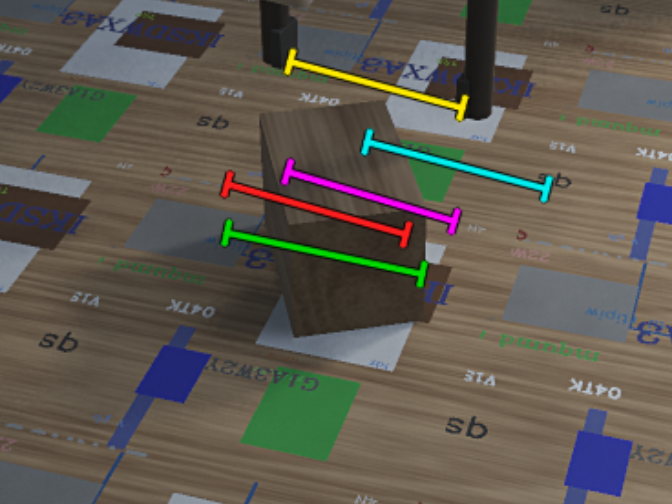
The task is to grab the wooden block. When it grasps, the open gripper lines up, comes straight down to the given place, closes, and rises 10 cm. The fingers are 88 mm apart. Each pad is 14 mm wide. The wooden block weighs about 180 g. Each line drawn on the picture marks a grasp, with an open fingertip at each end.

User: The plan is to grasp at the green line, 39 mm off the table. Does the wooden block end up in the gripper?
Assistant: No
